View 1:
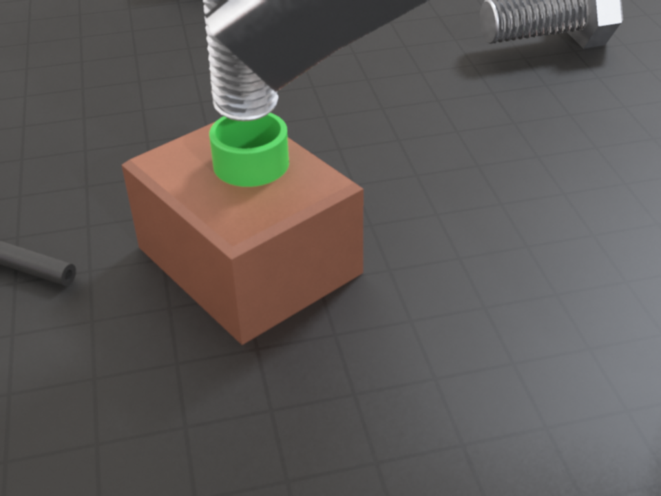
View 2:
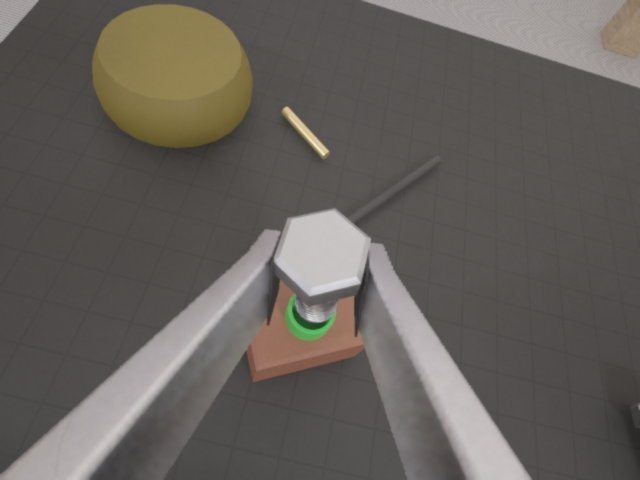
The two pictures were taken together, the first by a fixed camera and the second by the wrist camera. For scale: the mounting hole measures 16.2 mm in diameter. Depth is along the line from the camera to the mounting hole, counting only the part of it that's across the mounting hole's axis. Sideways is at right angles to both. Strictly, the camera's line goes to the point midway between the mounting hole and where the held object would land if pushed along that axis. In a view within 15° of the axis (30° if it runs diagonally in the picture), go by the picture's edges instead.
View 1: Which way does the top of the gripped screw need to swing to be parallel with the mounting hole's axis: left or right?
left
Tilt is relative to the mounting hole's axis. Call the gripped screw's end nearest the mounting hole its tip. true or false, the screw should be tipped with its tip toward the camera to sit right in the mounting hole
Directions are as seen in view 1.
true
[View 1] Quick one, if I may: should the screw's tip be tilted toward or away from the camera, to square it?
Toward
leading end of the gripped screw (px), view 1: [245, 101]
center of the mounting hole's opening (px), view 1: [248, 129]
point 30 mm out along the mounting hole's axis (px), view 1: [237, 17]
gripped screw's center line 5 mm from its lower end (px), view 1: [244, 84]
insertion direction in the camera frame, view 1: [0.02, 0.76, 0.65]
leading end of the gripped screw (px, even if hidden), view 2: [315, 303]
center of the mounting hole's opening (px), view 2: [312, 309]
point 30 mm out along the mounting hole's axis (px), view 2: [327, 281]
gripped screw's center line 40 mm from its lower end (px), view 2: [322, 257]
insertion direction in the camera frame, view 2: [-0.19, 0.45, 0.87]
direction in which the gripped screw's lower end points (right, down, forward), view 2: [-0.05, 0.47, 0.88]
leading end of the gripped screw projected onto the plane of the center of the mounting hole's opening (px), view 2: [312, 309]
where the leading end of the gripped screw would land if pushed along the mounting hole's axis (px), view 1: [248, 129]
